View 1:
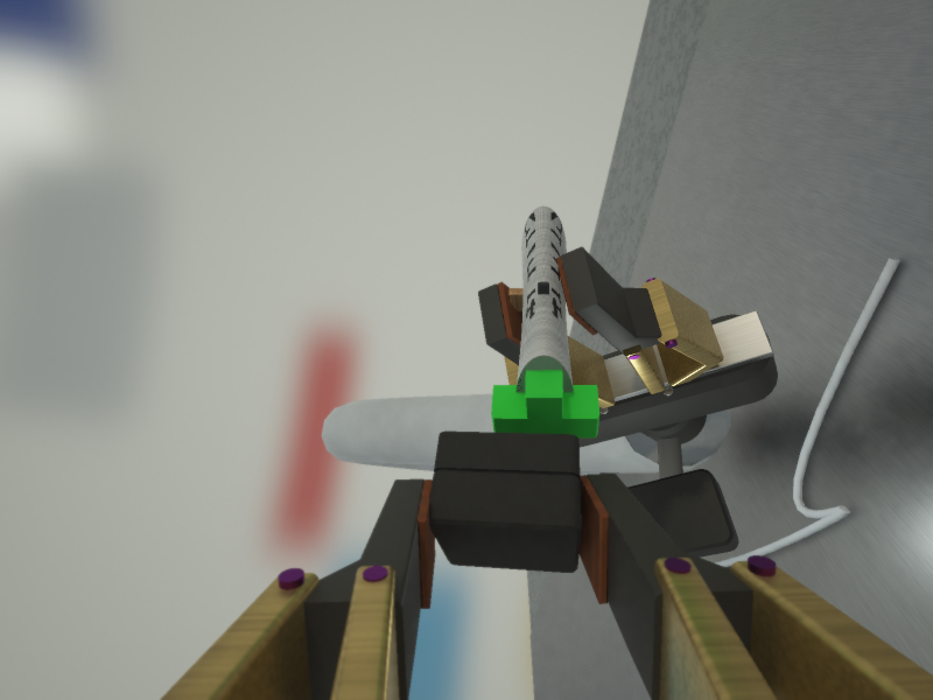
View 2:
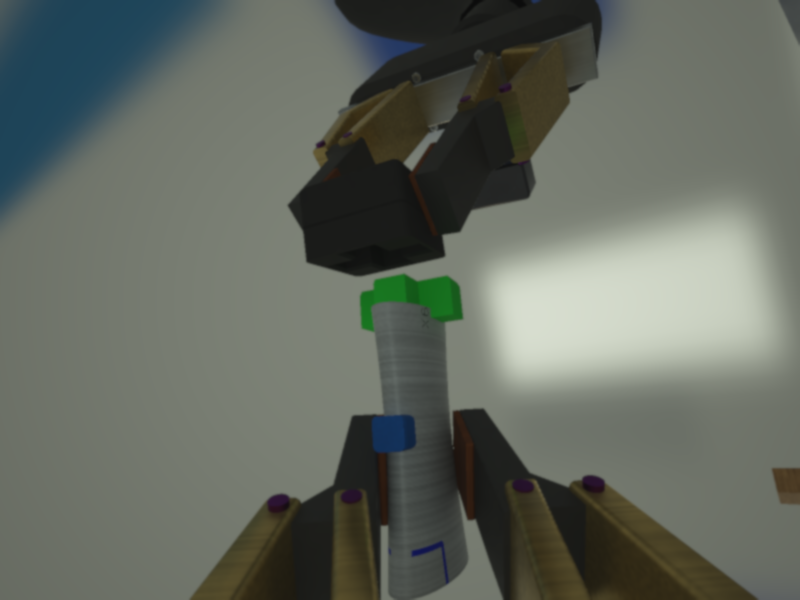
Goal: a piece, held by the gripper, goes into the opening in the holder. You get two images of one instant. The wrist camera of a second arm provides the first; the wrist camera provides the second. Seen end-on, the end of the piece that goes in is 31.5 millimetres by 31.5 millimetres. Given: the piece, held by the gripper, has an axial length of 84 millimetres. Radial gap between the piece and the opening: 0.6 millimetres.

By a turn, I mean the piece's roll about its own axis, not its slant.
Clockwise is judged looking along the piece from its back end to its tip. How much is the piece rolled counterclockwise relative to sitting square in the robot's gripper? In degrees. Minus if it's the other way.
+25.7
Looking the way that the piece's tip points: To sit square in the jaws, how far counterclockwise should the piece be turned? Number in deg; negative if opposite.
-25.7
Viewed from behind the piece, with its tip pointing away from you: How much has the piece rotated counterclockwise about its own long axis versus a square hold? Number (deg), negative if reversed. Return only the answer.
+25.7
